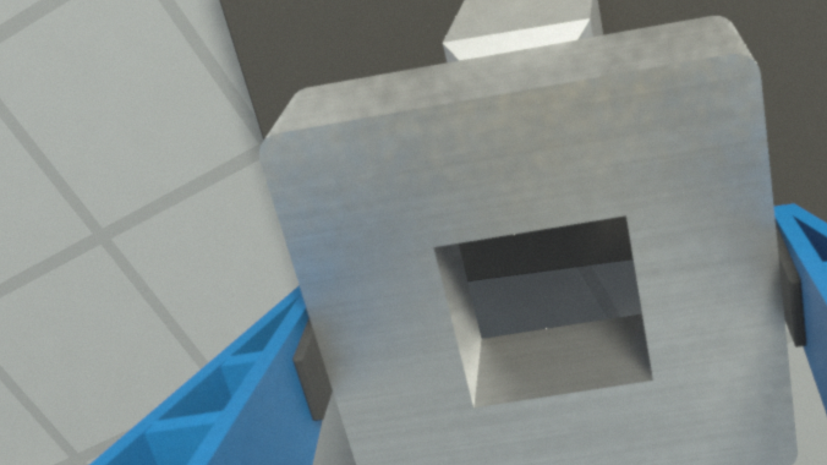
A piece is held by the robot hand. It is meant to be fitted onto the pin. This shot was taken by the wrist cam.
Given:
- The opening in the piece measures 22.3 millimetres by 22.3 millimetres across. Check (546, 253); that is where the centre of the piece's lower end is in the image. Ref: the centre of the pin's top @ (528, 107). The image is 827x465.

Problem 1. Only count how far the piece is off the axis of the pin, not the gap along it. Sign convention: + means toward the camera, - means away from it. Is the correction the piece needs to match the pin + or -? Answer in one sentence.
The correction is +.
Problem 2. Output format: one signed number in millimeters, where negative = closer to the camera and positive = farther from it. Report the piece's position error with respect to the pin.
18.5
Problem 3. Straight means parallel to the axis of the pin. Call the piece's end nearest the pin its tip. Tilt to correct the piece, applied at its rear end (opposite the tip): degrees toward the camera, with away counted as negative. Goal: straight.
-2°
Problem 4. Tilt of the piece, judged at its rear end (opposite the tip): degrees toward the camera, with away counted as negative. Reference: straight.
2°
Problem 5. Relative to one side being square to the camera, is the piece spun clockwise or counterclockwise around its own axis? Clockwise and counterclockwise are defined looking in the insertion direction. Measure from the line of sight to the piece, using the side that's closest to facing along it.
counterclockwise
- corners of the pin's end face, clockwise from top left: (459, 60), (576, 41), (595, 152), (483, 168)
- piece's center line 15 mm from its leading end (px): (546, 309)
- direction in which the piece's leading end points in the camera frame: [0.00, -0.44, 0.90]
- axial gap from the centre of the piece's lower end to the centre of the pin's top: 3.1 mm
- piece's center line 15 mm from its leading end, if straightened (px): (539, 310)
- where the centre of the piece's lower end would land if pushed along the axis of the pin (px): (548, 243)
